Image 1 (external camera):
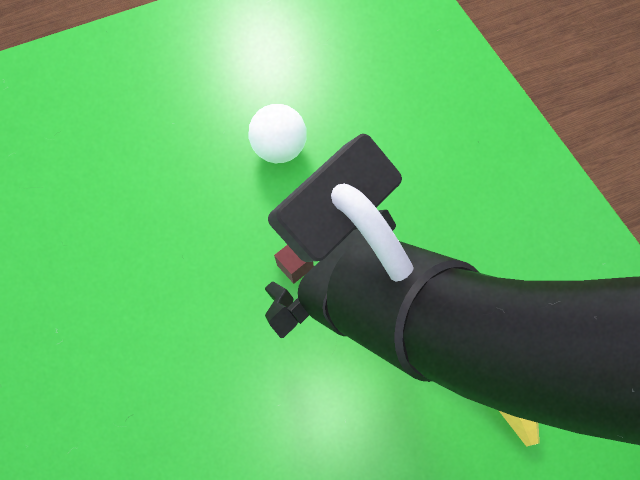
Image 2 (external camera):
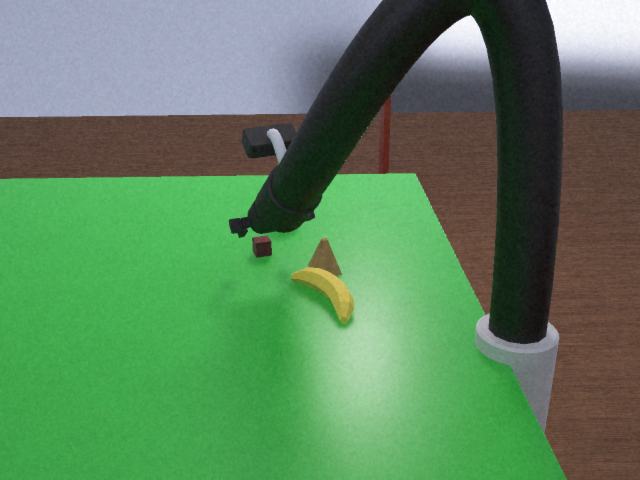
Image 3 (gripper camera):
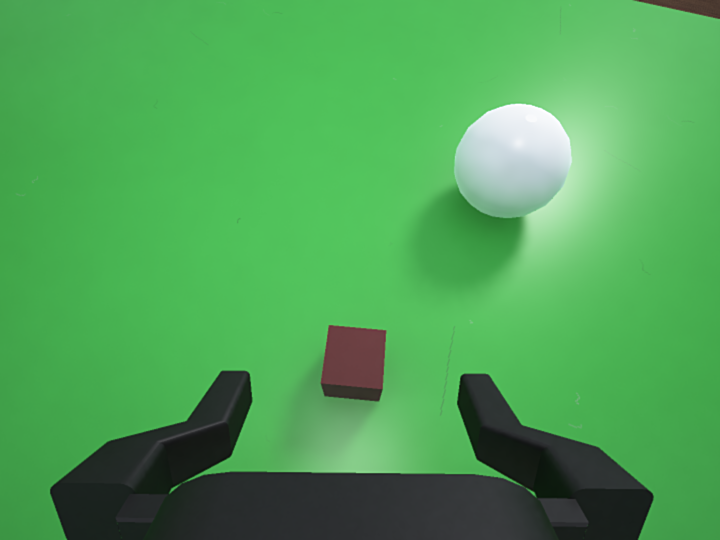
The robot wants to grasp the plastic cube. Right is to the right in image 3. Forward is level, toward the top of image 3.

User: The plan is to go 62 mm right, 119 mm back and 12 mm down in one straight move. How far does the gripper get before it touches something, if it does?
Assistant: About 57 mm
